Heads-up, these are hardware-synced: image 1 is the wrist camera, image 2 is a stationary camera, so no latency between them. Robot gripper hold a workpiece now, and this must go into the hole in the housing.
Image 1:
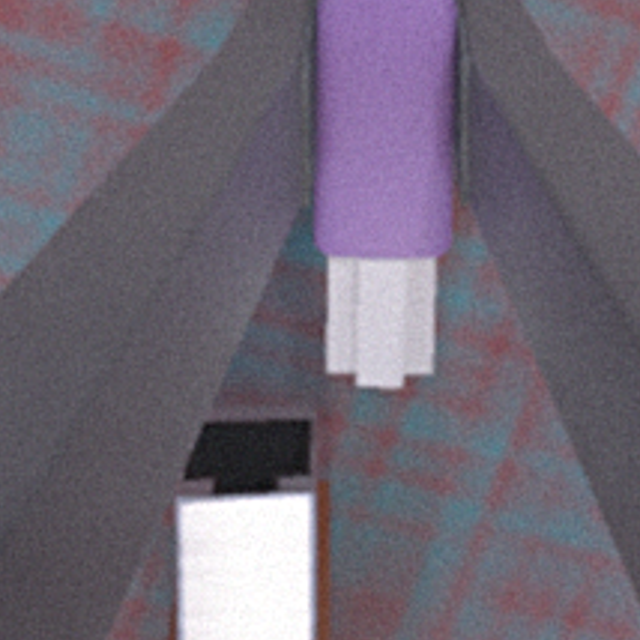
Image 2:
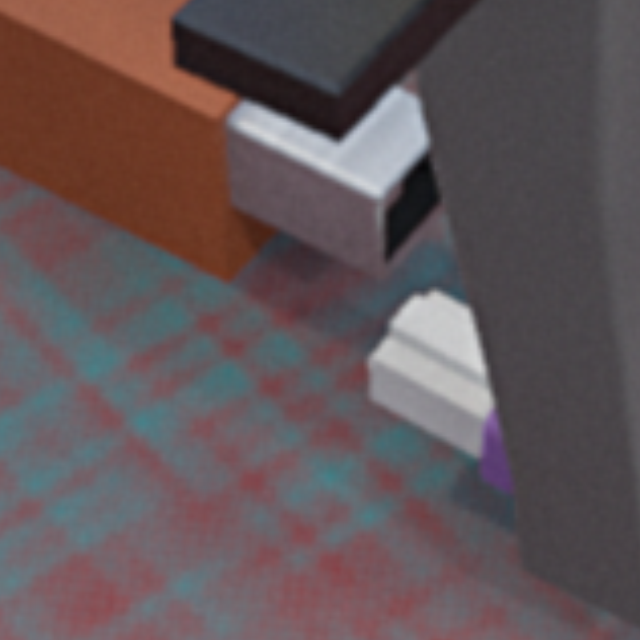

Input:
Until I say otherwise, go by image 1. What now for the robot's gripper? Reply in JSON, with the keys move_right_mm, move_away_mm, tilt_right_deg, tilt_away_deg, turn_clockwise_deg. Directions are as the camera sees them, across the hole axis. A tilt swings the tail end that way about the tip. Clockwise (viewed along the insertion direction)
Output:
{"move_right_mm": -14.6, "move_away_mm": -4.6, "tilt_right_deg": -1, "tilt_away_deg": -2, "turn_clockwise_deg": -3}
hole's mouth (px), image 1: (249, 448)
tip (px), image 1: (380, 355)
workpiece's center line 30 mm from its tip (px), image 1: (385, 103)
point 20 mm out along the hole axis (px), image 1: (247, 281)
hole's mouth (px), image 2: (419, 199)
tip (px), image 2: (400, 343)
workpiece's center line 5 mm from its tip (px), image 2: (439, 364)
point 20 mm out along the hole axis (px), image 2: (576, 277)
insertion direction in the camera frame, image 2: [-0.84, -0.45, 0.32]
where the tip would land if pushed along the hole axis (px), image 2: (344, 314)
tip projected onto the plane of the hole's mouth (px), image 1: (379, 413)
